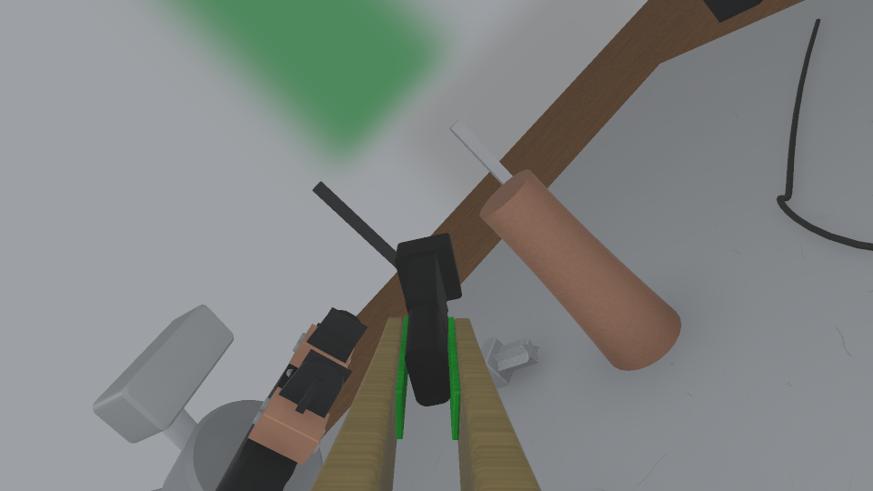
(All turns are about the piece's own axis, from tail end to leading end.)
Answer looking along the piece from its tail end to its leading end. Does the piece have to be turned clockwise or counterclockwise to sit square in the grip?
Clockwise
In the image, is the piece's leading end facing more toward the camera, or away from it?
Away
